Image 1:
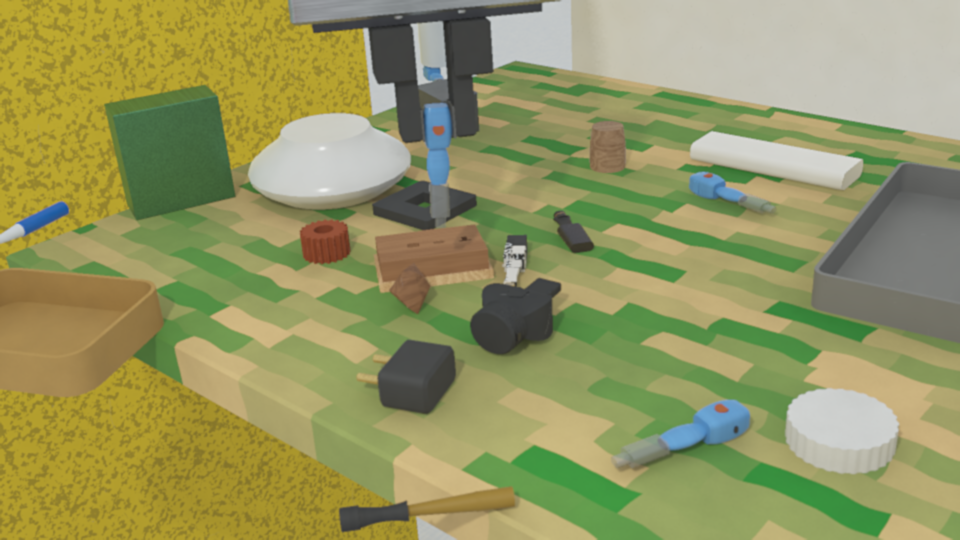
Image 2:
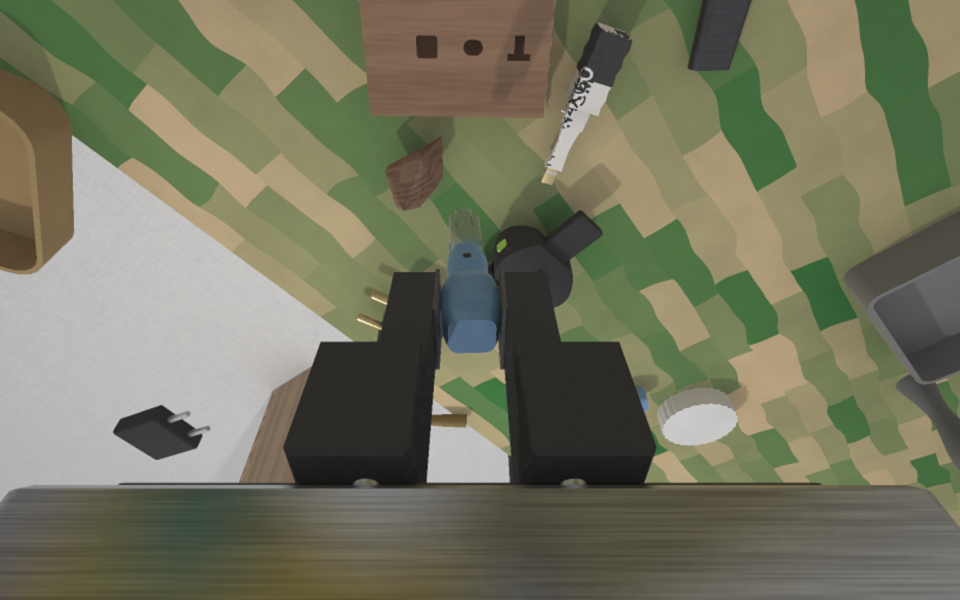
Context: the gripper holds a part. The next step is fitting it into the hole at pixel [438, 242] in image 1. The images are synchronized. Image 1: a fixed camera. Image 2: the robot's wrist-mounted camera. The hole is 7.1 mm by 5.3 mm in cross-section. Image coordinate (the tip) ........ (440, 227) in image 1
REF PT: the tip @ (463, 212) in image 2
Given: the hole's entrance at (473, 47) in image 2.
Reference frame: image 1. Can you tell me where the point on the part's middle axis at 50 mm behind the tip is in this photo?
(437, 144)
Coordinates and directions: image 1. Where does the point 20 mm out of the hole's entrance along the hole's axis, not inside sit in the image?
(436, 212)
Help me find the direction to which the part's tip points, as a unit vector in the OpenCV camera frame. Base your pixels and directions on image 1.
[0.03, 0.93, 0.36]
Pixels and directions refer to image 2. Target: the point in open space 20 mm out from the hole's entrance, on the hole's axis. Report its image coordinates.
(473, 58)
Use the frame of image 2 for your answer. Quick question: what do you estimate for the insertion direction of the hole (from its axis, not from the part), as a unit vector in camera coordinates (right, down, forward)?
[0.01, -0.58, 0.81]
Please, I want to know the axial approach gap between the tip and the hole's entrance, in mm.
27.4 mm
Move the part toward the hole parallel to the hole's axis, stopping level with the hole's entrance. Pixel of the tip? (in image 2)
(464, 183)
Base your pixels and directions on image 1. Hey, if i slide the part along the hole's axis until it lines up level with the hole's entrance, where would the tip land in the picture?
(444, 270)
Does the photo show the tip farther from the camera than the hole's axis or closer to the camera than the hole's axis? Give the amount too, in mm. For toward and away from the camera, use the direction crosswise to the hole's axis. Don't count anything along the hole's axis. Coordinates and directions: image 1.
Closer, 52.0 mm
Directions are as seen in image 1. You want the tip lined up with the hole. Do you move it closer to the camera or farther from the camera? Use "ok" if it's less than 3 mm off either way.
Farther
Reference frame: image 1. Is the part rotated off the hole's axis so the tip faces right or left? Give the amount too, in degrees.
Left, 2.8°
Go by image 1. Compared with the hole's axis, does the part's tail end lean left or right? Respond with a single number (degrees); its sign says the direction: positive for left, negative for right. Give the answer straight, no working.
-2.8
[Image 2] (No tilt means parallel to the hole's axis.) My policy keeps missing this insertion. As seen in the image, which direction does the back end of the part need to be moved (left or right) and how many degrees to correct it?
Left, 2.7 degrees
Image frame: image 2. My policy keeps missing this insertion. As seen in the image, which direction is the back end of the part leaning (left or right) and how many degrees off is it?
Right, 2.7 degrees
